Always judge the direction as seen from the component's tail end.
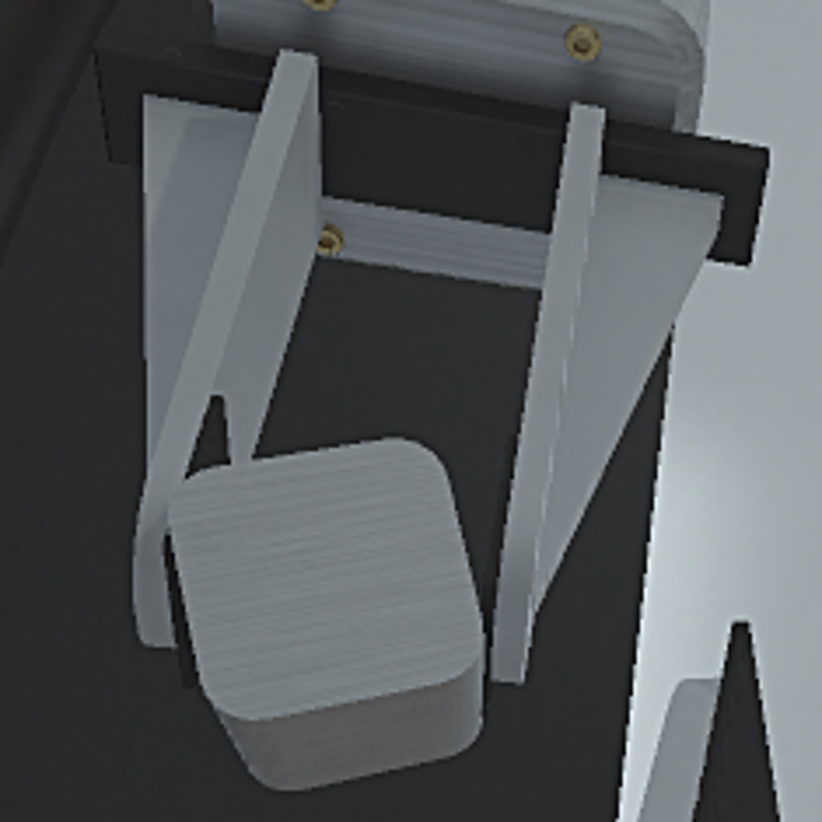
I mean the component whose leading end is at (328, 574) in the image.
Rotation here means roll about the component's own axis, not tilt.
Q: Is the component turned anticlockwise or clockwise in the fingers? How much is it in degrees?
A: 19 degrees clockwise

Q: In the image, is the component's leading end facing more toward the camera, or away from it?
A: Toward

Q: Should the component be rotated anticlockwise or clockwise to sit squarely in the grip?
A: Anticlockwise
